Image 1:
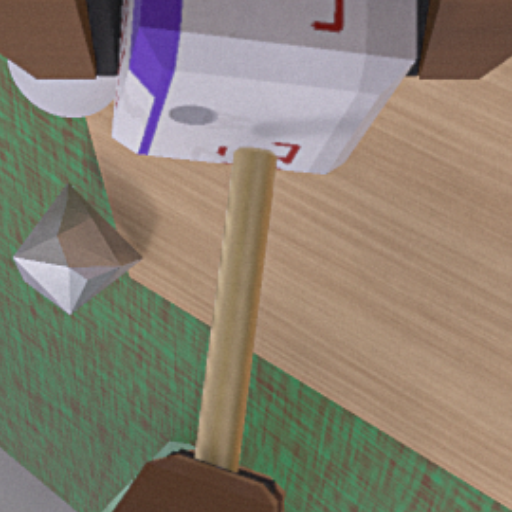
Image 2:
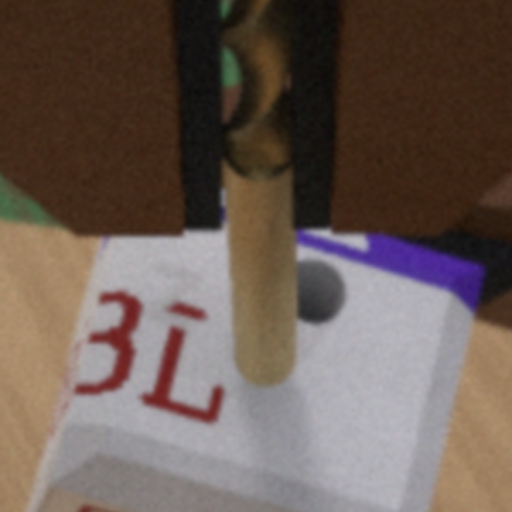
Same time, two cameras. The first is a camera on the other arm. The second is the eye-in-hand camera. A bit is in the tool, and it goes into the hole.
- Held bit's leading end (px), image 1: (256, 150)
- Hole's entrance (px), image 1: (193, 115)
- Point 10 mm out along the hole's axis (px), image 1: (186, 221)
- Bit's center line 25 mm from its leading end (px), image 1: (221, 424)
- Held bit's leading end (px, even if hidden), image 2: (265, 360)
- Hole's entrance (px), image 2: (313, 291)
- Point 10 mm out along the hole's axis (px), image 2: (350, 239)
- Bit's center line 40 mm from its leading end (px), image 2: (256, 42)
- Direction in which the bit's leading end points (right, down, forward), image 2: [0.02, 0.28, 0.96]
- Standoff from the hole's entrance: 0.2 cm
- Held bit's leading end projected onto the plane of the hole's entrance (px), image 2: (260, 368)
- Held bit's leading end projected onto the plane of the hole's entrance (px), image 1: (257, 132)
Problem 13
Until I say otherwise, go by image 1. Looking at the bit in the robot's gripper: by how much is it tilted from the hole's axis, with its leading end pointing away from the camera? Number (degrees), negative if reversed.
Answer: -13
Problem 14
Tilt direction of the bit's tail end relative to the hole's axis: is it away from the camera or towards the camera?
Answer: Away
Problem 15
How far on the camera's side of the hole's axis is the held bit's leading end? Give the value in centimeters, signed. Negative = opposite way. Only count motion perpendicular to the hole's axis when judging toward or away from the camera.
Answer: -0.3
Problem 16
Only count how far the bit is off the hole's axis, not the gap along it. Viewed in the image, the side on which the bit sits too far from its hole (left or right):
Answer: Right
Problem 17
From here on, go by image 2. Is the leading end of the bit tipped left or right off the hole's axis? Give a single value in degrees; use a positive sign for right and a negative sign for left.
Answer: 13
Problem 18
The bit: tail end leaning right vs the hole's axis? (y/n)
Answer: No
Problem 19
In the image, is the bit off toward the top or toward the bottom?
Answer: Bottom
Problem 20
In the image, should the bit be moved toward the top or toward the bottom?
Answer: Top
